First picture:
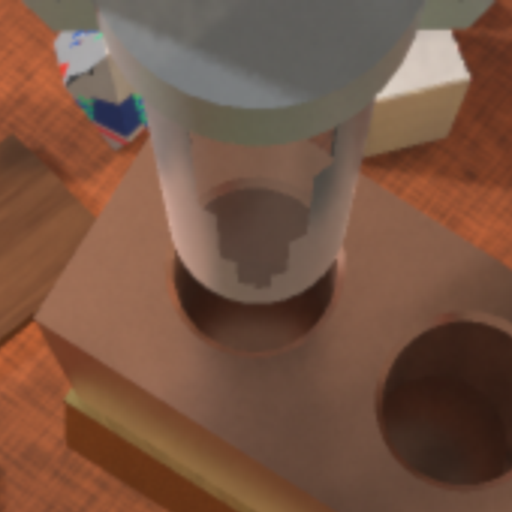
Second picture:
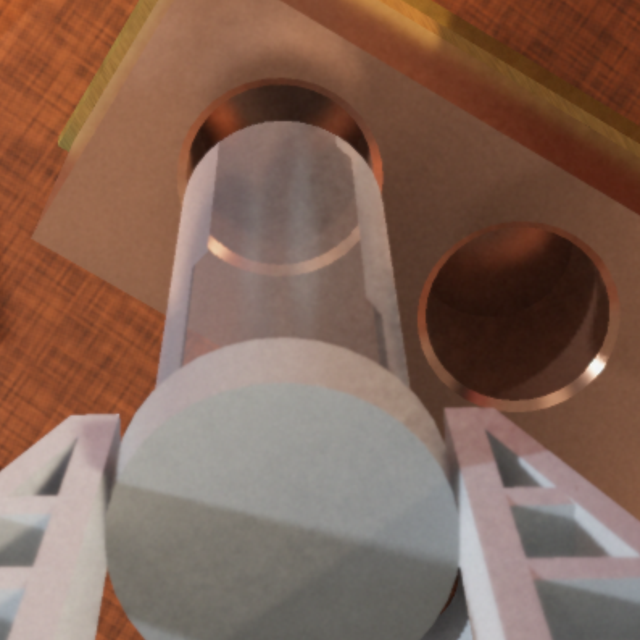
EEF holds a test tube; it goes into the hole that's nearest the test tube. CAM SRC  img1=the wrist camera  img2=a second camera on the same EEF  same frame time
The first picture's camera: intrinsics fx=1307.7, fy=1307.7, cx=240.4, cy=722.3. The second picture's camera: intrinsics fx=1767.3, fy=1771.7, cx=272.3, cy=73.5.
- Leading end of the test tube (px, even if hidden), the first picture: (258, 213)
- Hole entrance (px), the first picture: (254, 267)
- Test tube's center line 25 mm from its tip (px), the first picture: (258, 155)
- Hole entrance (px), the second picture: (279, 178)
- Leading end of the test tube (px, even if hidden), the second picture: (282, 213)
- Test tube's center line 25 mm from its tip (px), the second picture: (282, 287)
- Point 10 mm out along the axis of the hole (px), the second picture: (279, 198)
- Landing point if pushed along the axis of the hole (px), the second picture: (283, 171)
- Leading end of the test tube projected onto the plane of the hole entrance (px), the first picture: (258, 260)
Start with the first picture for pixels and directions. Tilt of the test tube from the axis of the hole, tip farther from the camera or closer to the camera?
Farther
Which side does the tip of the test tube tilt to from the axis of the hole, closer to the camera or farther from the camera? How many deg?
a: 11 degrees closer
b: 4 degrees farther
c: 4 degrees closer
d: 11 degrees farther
b
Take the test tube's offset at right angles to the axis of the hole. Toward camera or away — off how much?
1 mm away from the camera.
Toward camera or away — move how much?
1 mm toward the camera.
